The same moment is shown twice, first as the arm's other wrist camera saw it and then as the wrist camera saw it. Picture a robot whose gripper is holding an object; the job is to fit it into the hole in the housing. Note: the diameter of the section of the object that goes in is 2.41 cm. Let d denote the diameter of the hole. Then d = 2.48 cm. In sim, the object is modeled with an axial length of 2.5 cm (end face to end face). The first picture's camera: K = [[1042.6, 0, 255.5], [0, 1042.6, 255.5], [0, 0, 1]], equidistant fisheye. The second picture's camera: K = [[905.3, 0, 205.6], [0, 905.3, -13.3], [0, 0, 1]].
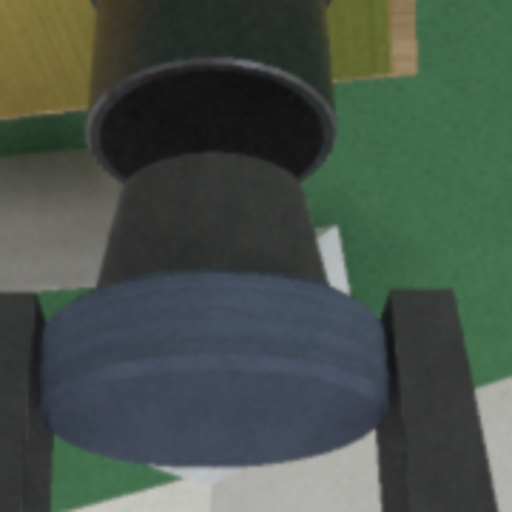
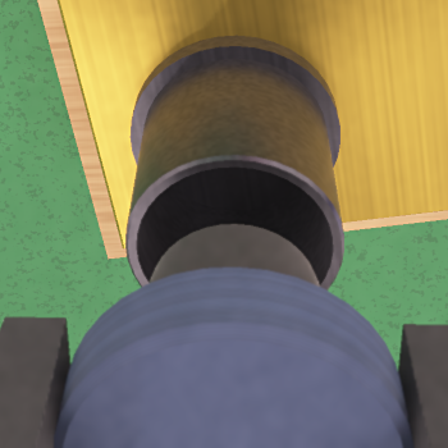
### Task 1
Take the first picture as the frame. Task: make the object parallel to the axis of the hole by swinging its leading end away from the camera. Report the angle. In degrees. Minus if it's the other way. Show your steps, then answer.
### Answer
If it were straight, the object would be seen about 58° from end-on
It's seen about 61° from end-on
Its rear end leans 61 - 58 = 3° farther from the camera, so its leading end points closer to the camera
So: 3
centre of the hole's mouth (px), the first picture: (211, 141)
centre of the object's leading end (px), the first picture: (211, 201)
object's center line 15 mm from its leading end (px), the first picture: (213, 333)
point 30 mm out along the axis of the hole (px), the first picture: (213, 398)
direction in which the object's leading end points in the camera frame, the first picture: [-0.03, -0.90, 0.44]
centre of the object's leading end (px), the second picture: (234, 293)
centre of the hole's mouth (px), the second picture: (234, 249)
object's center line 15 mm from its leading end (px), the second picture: (233, 393)
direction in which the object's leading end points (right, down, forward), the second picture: [0.03, -0.36, 0.93]
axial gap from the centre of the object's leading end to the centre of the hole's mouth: 7.8 mm
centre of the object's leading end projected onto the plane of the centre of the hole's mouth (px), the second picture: (234, 249)
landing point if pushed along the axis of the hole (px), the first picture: (211, 141)
